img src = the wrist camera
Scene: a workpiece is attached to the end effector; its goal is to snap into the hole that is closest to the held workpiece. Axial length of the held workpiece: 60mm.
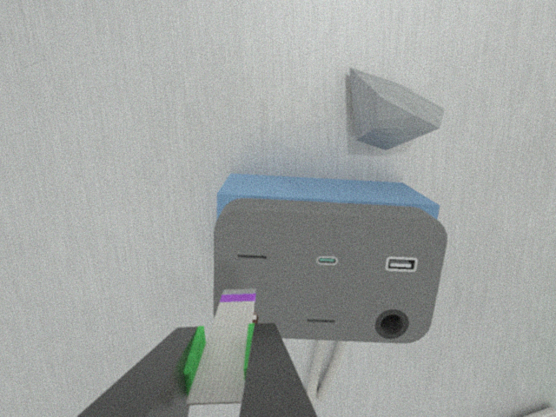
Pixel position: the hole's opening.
[252, 257]

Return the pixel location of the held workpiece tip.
[240, 290]

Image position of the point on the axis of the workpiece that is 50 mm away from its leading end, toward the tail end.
[219, 375]

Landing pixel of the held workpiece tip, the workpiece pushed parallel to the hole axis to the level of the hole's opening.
[245, 262]

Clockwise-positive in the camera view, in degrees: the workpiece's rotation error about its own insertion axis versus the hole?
-6°

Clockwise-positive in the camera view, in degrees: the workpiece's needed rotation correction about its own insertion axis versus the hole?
6°

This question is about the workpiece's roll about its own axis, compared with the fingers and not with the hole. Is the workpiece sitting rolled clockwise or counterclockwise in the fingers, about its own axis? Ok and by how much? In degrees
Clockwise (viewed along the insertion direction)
0°

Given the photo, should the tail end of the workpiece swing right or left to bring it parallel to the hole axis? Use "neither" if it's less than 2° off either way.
neither

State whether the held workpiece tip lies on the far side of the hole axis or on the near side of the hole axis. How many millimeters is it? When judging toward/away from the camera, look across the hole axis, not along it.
far side, 3.1 mm

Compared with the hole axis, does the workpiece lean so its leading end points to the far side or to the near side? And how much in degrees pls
far side, 2°

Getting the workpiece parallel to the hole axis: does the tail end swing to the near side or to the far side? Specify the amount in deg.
far side, 2°
